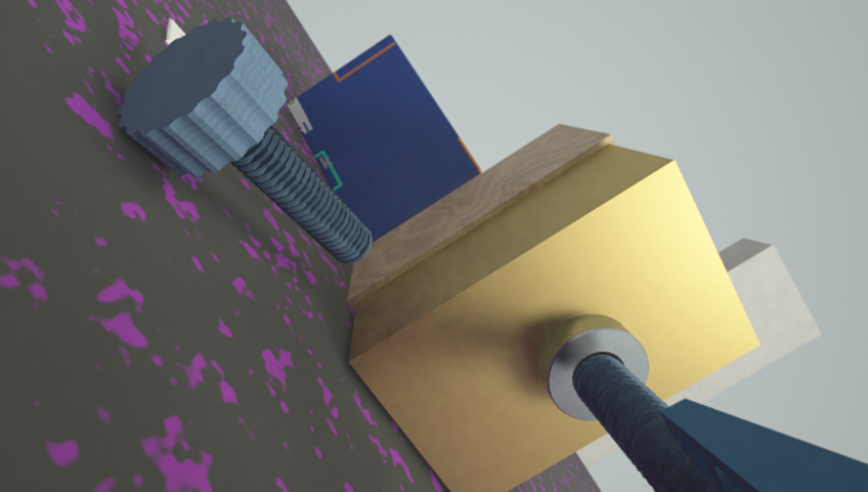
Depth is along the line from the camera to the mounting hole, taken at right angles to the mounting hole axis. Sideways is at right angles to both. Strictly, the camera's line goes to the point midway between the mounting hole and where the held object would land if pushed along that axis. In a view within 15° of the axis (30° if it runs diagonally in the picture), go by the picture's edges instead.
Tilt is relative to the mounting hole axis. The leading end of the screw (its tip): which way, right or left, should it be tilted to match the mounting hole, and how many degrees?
Right, 4°
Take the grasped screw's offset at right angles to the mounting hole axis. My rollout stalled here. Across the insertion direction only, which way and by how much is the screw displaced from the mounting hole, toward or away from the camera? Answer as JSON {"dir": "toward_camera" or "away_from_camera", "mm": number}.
{"dir": "toward_camera", "mm": 5.2}
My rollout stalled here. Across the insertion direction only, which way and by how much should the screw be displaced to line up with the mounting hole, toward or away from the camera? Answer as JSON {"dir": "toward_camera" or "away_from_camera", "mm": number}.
{"dir": "away_from_camera", "mm": 5.2}
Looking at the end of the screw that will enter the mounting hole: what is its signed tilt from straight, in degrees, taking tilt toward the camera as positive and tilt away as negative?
-2°
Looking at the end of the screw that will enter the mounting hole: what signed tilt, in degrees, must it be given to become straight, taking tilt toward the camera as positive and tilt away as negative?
2°
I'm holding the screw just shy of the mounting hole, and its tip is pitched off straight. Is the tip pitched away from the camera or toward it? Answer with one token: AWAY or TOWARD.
AWAY
